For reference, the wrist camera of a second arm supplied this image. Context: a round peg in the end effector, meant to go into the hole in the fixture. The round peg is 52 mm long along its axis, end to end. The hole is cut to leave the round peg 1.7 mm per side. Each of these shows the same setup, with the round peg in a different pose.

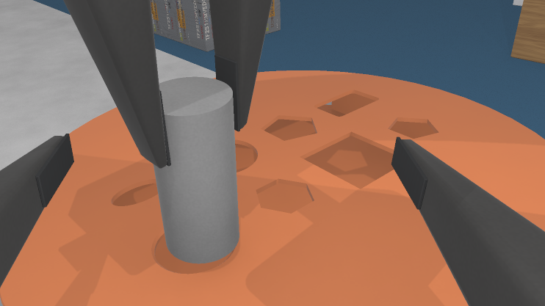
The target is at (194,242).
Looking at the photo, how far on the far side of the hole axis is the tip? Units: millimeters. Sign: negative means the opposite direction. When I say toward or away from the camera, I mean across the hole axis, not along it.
-5
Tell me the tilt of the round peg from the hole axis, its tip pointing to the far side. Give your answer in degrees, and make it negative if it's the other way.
+3
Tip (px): (202,236)
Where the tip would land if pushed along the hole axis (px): (204,250)

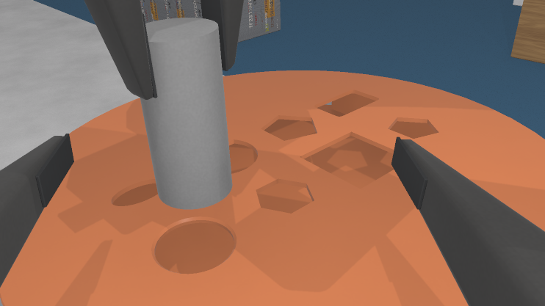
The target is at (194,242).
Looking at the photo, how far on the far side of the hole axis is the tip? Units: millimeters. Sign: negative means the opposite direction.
+1
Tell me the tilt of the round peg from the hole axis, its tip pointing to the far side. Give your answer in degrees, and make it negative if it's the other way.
0
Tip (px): (195,186)
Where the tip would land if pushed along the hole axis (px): (202,238)

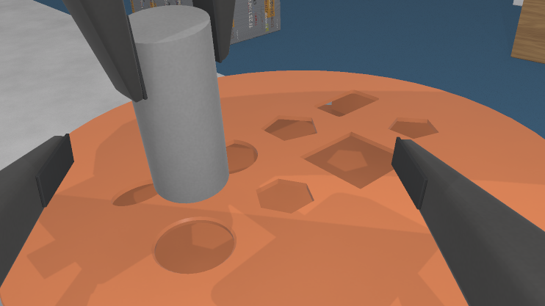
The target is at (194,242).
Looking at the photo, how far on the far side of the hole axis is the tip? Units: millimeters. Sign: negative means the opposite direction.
+1
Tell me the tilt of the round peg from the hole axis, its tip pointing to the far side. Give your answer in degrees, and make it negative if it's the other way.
+8
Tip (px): (191,176)
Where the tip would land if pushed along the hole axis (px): (200,239)

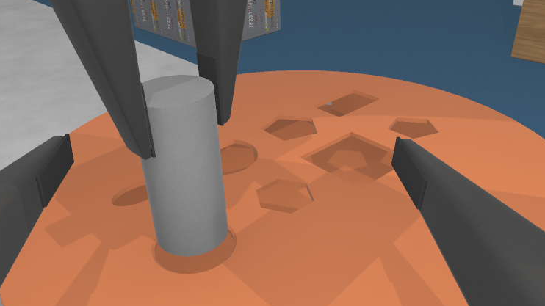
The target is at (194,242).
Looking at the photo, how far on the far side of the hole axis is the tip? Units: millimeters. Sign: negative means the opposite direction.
0
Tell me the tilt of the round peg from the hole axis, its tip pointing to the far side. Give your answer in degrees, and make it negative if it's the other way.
0
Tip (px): (192,231)
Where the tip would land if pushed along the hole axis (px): (194,242)

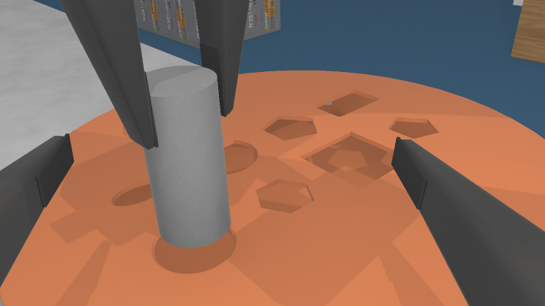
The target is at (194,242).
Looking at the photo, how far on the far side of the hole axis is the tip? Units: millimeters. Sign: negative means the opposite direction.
0
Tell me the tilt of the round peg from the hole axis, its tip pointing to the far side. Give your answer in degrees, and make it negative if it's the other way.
0
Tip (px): (195,224)
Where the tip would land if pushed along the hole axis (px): (197,241)

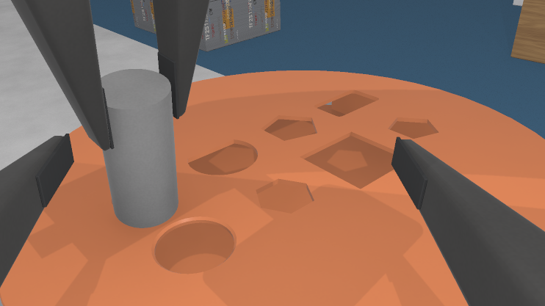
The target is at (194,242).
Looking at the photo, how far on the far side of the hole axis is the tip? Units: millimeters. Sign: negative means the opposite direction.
+25
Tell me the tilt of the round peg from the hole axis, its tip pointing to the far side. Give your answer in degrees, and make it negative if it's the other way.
+10
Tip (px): (146,204)
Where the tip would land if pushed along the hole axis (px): (147,209)

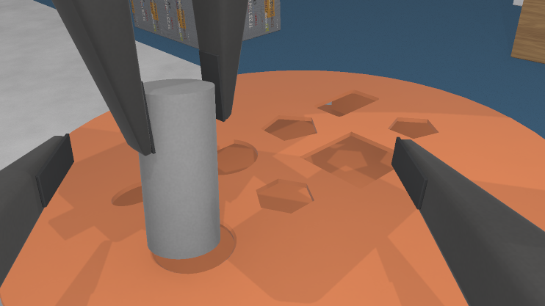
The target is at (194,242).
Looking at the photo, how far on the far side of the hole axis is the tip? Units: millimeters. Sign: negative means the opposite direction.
-3
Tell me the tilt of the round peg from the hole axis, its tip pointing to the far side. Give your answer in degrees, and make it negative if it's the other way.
-10
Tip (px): (184,239)
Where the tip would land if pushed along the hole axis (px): (185,250)

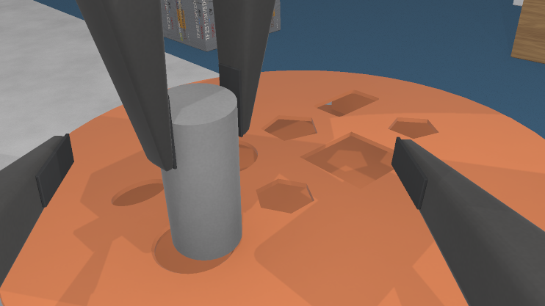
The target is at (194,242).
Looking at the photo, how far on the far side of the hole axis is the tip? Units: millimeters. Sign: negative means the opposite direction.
+1
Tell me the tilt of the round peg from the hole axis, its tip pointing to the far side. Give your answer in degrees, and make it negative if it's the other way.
+6
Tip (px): (207,233)
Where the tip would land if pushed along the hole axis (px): (207,238)
